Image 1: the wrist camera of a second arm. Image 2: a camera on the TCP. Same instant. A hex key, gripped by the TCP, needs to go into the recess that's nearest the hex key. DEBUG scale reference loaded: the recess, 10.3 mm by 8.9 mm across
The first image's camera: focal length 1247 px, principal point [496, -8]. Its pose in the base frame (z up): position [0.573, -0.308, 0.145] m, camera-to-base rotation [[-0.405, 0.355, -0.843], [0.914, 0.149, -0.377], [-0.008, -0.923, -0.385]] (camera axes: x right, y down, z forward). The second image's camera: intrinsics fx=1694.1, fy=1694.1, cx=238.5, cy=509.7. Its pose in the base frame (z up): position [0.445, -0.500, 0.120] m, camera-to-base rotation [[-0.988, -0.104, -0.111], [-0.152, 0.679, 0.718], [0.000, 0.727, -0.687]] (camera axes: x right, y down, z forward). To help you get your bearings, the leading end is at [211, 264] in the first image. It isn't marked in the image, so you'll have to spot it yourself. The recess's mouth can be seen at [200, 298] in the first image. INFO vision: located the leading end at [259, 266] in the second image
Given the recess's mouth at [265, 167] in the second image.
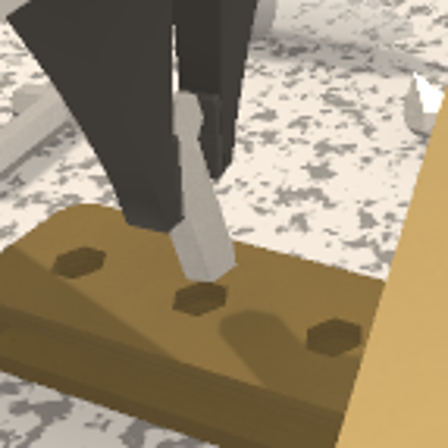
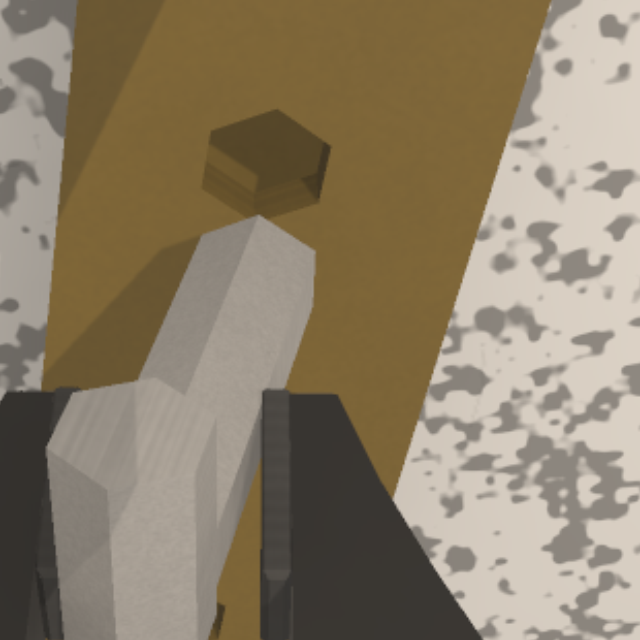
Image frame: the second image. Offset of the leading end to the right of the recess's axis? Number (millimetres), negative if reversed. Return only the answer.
-0.6

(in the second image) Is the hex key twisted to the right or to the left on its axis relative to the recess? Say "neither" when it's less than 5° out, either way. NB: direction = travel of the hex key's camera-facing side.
Left

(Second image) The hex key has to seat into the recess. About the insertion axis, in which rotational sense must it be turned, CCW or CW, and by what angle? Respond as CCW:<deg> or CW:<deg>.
CW:8.6

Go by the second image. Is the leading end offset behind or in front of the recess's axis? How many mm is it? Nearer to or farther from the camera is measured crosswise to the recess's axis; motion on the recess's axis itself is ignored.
Behind, 3.1 mm

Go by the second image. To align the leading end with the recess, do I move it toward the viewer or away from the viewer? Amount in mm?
Toward, 3.1 mm

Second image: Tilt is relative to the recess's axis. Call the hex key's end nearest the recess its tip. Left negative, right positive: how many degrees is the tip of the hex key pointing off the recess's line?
13.3°

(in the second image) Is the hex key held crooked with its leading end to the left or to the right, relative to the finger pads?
Right

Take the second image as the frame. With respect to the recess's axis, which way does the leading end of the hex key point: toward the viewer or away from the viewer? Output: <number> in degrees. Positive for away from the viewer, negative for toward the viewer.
3.3

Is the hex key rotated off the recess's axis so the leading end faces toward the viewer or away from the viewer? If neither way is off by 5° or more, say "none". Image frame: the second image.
none
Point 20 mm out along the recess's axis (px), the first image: [188, 197]
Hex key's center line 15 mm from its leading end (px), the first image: [188, 200]
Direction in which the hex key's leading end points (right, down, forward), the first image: [0.12, 0.81, 0.57]
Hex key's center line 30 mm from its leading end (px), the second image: [147, 552]
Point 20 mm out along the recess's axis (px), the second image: [268, 346]
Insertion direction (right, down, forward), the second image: [0.00, -0.73, 0.69]
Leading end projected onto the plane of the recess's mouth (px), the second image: [258, 201]
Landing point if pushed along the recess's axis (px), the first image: [215, 302]

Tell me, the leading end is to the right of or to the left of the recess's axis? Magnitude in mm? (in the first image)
Right, 2.4 mm

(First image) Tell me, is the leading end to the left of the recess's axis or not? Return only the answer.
No

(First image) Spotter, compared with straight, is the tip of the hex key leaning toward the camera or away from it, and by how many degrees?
Away from the camera, 10.1°

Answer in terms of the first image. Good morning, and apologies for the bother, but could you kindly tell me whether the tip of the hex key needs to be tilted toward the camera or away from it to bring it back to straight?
Toward
